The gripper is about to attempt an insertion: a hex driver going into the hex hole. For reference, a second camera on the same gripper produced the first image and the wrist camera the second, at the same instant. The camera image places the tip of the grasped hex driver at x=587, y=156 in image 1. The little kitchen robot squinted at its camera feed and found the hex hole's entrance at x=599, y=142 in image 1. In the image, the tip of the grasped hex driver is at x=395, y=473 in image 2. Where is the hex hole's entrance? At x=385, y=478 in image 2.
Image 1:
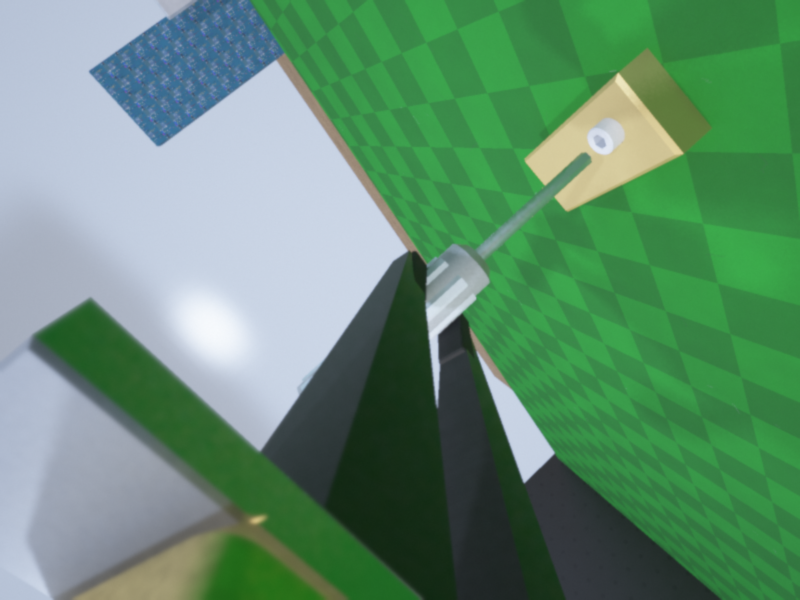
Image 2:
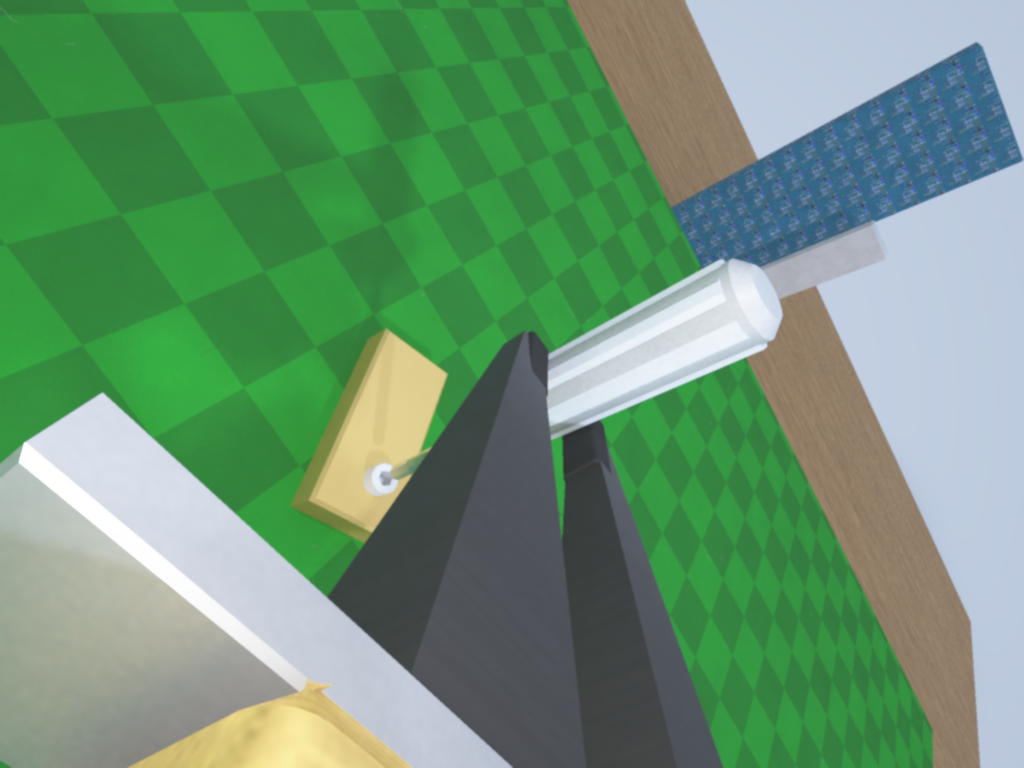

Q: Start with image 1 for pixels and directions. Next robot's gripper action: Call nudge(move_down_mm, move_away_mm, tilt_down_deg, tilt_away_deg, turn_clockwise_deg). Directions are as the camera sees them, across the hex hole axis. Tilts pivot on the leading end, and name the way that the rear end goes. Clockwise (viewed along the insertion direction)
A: nudge(-1.1, 0.2, -1, -6, -17)
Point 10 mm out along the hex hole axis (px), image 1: x=578, y=159
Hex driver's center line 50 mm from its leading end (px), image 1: x=479, y=255
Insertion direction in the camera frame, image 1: [0.75, -0.65, 0.12]
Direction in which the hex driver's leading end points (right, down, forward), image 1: [0.74, -0.68, 0.01]
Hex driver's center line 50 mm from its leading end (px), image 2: x=497, y=423
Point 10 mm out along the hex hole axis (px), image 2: x=402, y=472
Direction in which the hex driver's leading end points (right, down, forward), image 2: [-0.69, 0.36, 0.62]
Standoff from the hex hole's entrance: 7.1 mm
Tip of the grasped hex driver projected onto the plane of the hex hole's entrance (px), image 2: x=383, y=477
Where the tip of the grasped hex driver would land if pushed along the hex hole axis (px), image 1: x=601, y=144

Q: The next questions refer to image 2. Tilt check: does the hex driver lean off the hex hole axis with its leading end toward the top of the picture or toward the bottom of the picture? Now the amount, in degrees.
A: Down, 6°

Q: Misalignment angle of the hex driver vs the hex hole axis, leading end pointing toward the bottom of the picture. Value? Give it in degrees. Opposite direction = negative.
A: 6
